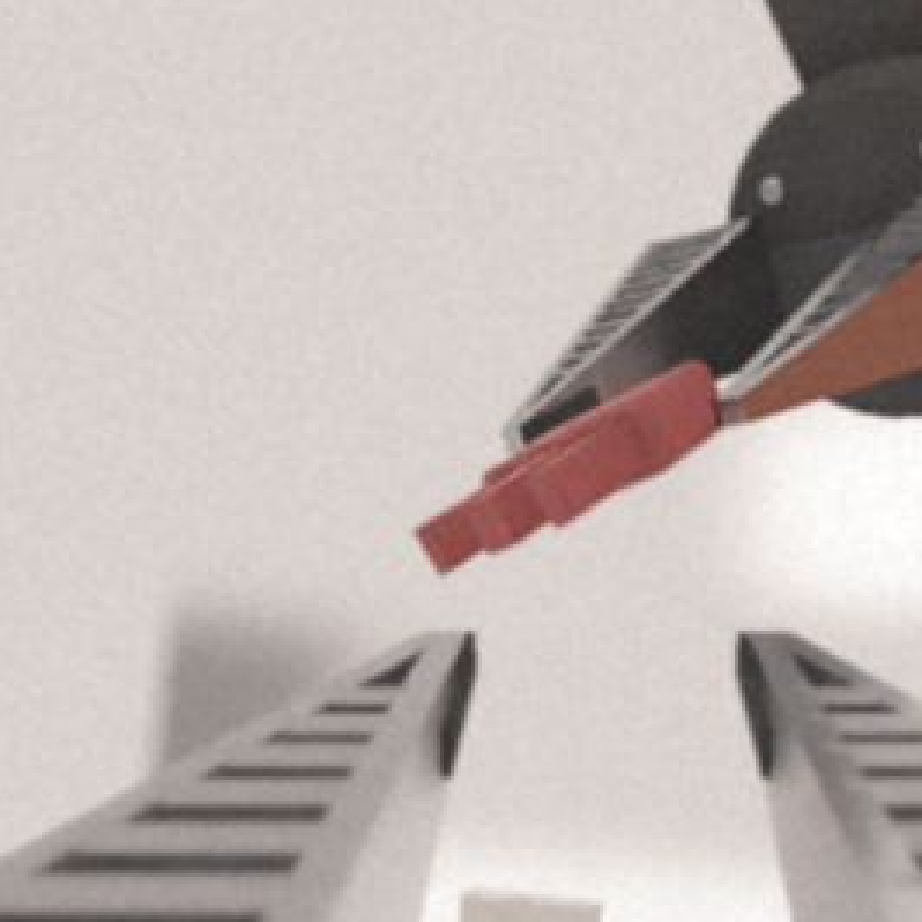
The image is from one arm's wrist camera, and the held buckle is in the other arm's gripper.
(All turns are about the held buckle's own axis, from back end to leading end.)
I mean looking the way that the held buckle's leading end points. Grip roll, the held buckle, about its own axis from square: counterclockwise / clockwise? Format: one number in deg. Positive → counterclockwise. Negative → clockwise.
-14
